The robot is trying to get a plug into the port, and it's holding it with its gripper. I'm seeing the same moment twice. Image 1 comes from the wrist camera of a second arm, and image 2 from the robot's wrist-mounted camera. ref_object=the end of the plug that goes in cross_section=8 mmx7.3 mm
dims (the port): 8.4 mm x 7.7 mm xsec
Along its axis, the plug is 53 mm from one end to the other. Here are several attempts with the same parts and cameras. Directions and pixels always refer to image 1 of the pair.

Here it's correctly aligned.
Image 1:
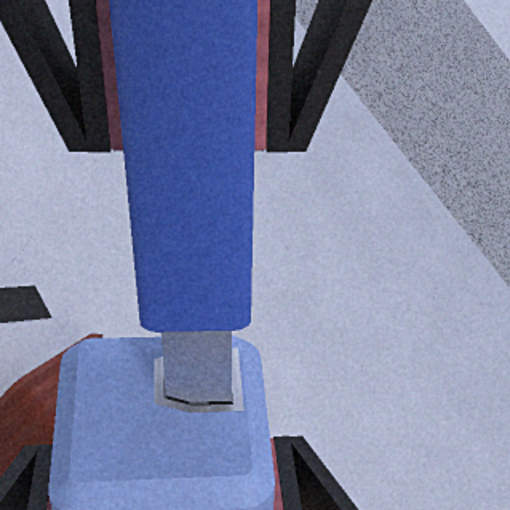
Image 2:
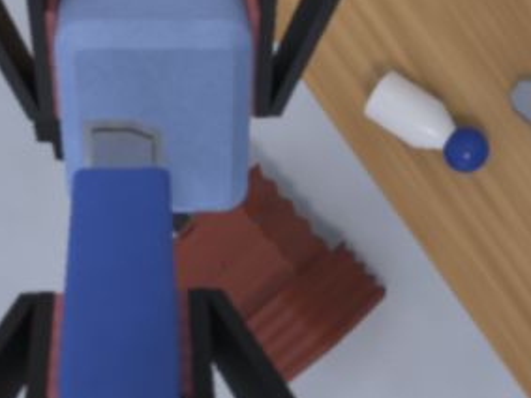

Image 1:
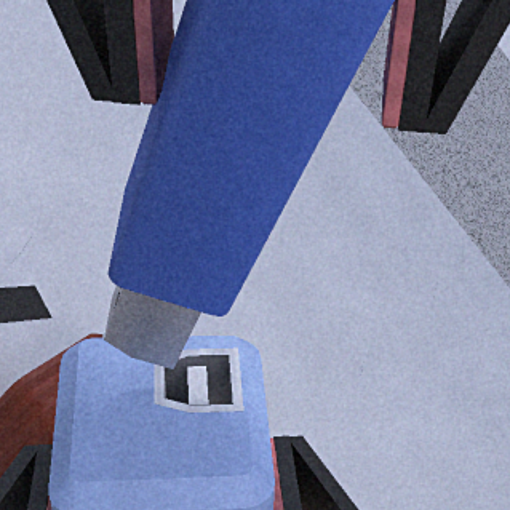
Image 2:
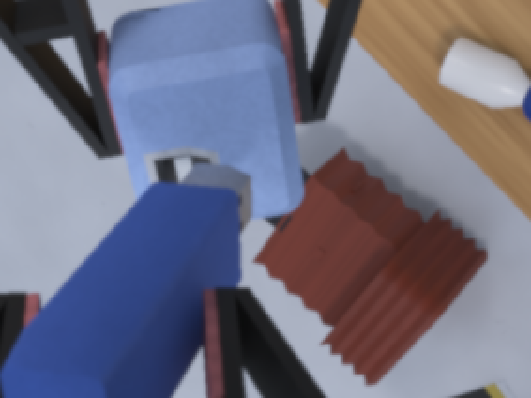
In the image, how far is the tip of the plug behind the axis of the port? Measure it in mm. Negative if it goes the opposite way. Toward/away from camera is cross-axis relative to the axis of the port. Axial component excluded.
-3.8

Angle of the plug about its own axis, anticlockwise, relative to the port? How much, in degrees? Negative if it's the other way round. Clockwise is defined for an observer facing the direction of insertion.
-6.1

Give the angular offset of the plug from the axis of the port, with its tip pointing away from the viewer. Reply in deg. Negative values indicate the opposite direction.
+13.3

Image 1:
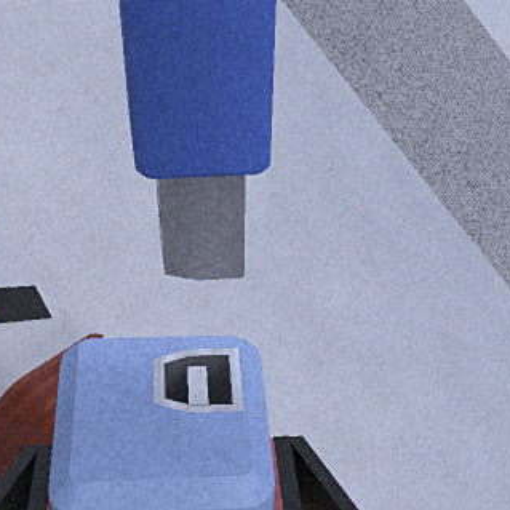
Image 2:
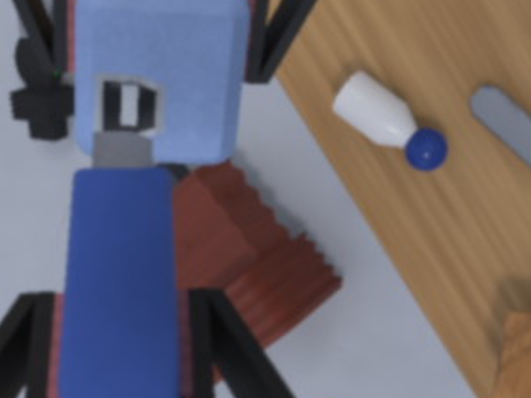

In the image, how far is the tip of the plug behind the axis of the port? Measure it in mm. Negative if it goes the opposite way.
-3.8

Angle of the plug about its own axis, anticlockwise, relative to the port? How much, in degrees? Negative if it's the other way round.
+4.1

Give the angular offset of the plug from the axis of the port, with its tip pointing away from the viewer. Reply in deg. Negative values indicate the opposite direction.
0.0

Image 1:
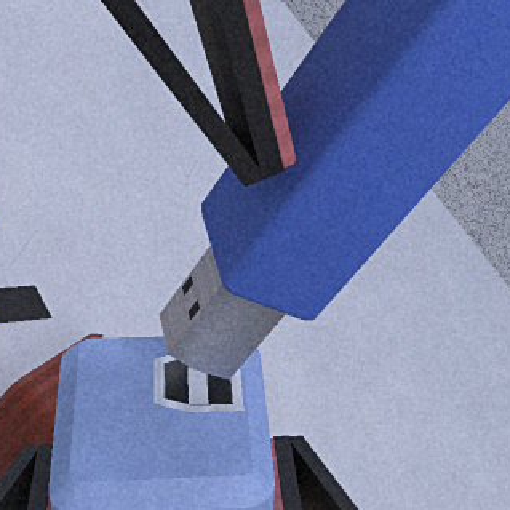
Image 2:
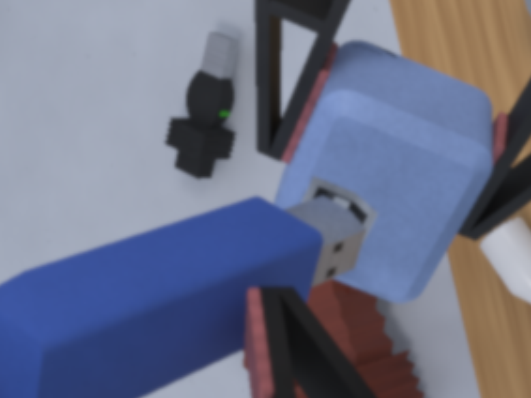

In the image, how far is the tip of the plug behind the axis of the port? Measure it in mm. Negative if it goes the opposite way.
-3.2

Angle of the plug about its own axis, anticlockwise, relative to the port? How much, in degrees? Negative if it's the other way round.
+10.5

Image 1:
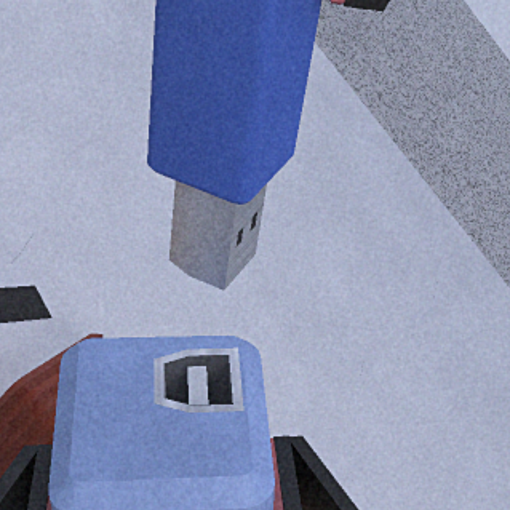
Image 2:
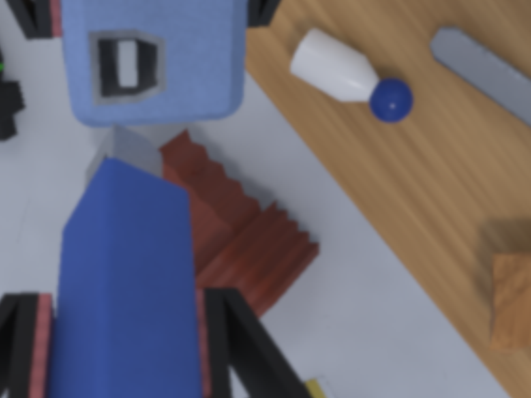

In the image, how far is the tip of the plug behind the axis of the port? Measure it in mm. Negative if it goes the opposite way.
+6.7

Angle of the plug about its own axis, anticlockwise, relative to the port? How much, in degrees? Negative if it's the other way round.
-28.9

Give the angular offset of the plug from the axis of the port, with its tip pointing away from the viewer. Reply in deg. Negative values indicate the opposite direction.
-0.1

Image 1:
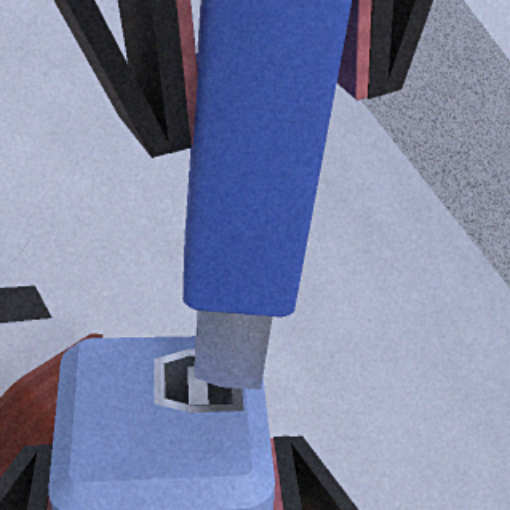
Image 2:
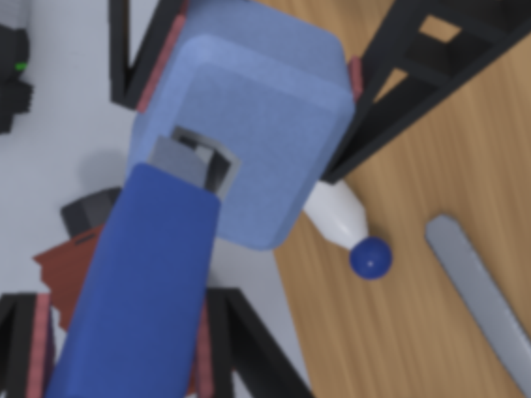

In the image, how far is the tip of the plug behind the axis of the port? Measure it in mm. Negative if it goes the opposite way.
-0.4

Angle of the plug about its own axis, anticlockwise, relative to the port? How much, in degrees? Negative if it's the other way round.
-2.3

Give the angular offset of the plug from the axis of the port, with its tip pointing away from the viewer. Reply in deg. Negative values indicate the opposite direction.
-0.2
